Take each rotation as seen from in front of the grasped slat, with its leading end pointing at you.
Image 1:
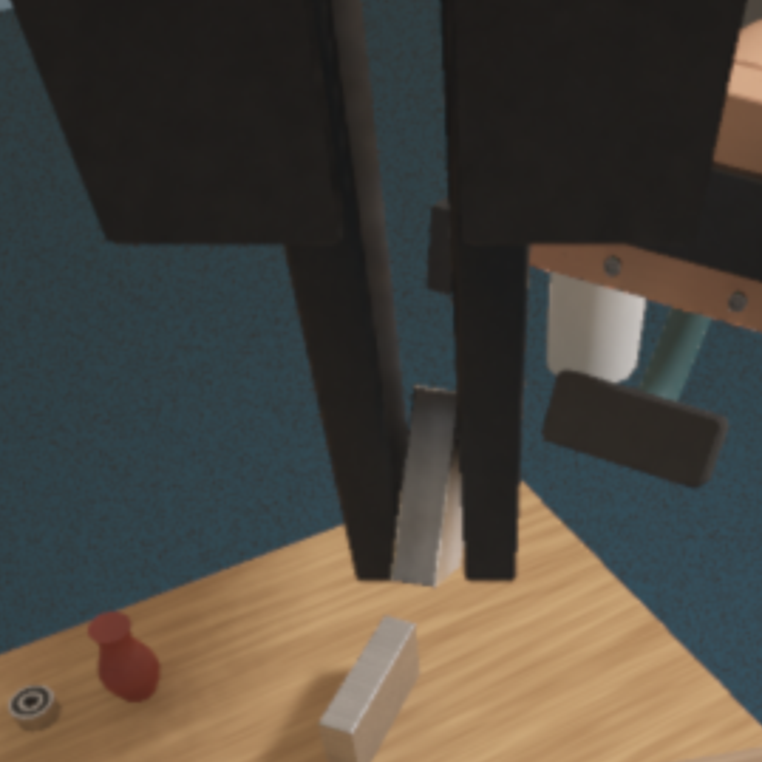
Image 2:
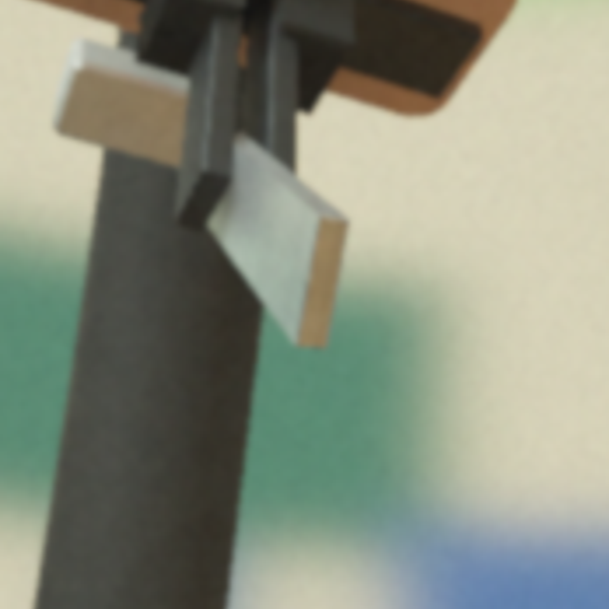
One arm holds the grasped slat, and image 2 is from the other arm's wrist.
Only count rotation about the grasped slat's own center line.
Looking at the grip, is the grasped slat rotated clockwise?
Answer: no
